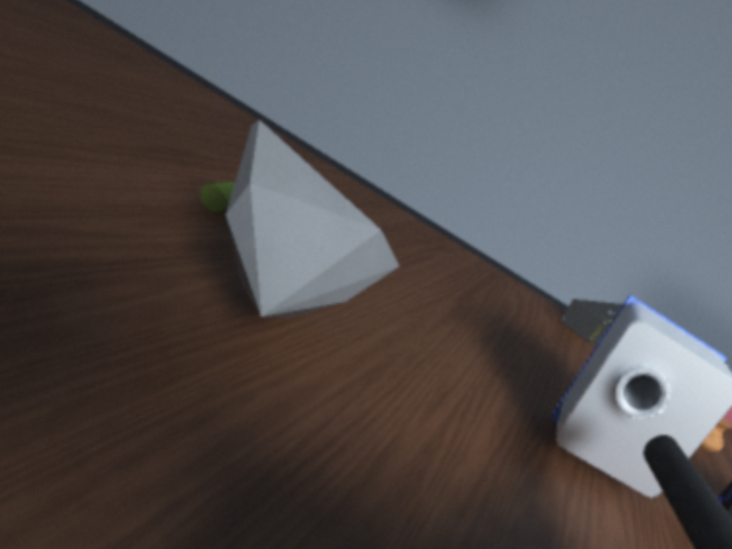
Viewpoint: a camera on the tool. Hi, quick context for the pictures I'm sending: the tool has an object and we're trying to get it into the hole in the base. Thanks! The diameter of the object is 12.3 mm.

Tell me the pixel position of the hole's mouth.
[642, 394]

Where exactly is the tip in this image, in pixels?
[660, 450]

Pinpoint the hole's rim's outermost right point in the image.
[661, 390]

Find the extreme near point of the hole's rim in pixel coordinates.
[639, 376]

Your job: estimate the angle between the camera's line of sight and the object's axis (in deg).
34.4 deg

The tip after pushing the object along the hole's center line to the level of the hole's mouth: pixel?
[653, 417]

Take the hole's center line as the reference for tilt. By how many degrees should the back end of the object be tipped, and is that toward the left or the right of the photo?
11.4°, toward the left.

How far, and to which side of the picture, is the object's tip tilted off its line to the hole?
11.4° to the left

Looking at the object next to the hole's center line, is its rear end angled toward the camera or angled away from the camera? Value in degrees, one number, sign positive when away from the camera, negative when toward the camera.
5.5

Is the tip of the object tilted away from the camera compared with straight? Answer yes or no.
no

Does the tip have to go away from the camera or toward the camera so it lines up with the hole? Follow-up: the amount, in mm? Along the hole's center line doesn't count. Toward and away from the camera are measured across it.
toward, 10.4 mm

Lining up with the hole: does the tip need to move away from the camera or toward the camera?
toward
